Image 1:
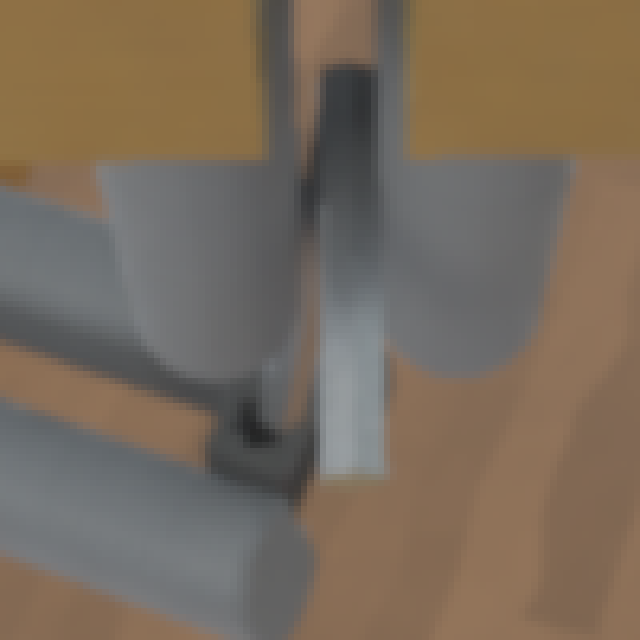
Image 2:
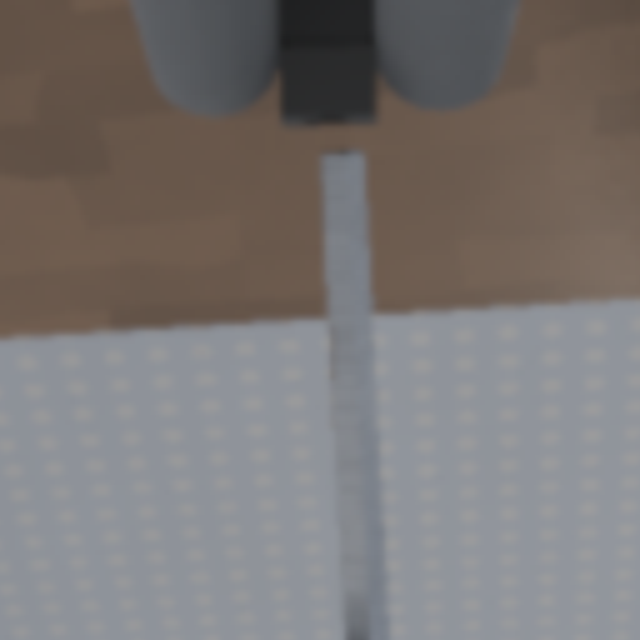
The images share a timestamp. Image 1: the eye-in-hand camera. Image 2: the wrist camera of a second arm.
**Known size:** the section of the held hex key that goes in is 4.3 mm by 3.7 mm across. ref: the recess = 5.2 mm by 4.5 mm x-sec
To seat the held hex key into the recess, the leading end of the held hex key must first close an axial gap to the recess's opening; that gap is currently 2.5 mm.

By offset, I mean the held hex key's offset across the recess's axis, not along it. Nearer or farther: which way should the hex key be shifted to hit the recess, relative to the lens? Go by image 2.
Nearer
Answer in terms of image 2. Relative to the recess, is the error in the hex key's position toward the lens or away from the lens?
Away from the lens
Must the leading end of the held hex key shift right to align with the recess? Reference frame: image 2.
no
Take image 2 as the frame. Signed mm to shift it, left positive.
1 mm
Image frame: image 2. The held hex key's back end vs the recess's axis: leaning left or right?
right
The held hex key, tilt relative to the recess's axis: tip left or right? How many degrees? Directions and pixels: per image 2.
left, 2 degrees
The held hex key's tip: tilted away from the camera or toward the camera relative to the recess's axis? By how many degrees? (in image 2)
toward, 5 degrees
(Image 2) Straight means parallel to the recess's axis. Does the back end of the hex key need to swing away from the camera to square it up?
No
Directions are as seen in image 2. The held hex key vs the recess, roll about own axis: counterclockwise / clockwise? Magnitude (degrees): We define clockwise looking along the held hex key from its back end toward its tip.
Unclear from this view: somewhere between 5 degrees clockwise and 28 degrees counterclockwise. I'd look again from closer, or from another side.
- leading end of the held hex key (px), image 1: [280, 411]
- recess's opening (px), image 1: [260, 421]
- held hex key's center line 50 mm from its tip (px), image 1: [323, 216]
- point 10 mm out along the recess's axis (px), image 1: [256, 389]
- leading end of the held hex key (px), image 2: [341, 151]
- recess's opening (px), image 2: [329, 121]
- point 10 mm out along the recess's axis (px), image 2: [332, 234]
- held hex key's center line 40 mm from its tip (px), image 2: [365, 612]
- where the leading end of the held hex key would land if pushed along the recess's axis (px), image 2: [340, 123]
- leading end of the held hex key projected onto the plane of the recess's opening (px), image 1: [281, 419]
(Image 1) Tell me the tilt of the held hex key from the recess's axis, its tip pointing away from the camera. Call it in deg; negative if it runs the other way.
1
